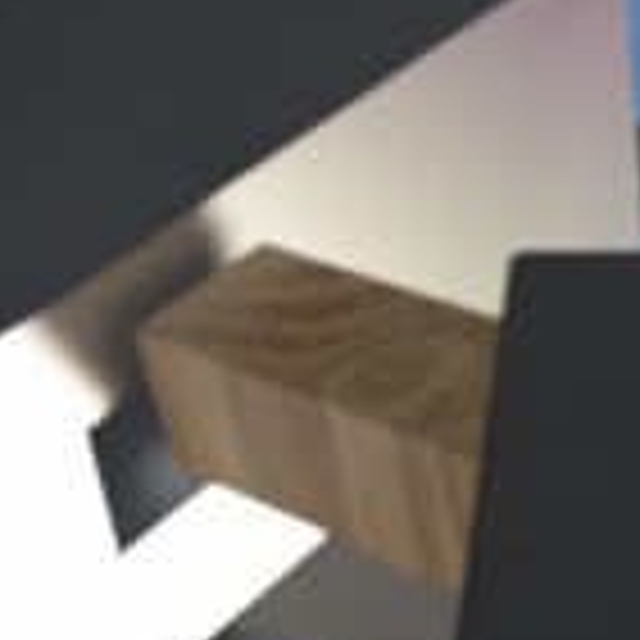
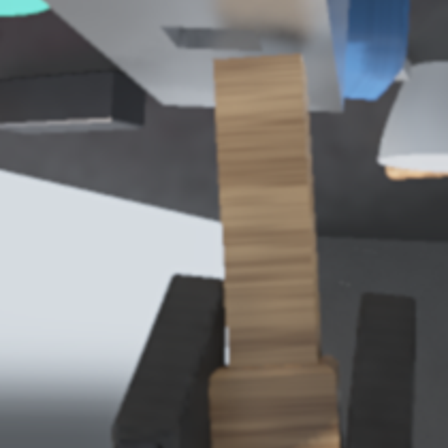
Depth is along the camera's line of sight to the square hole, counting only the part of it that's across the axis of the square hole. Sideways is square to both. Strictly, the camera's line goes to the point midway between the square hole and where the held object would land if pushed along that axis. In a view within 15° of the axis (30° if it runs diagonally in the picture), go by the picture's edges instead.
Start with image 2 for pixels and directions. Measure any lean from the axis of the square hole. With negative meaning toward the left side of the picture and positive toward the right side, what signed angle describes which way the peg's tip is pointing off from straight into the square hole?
-6°
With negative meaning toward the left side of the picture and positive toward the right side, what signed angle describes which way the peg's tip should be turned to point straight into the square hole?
+6°
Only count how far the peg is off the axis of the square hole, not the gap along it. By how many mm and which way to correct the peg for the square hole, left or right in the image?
6 mm left
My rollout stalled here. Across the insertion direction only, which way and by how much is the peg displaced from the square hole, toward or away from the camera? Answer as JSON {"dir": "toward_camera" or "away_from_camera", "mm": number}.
{"dir": "away_from_camera", "mm": 3}
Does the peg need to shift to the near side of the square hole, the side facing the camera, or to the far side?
near
